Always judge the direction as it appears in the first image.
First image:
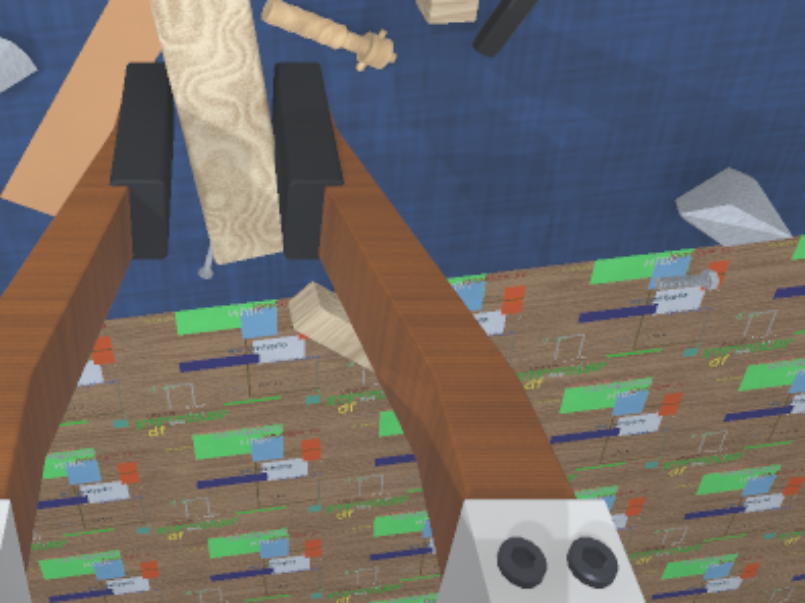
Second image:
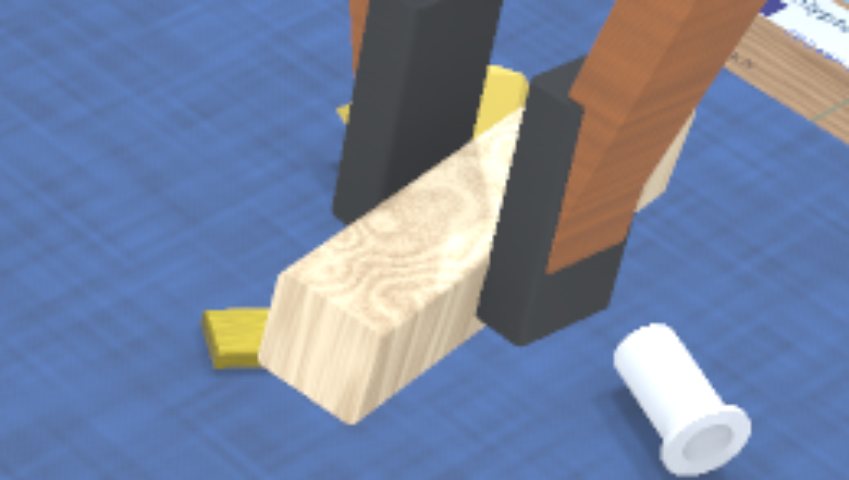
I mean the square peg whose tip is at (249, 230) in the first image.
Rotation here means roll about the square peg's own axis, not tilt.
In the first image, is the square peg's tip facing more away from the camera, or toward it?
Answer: Away
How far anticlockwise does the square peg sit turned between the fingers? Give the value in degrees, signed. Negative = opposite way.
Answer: 6
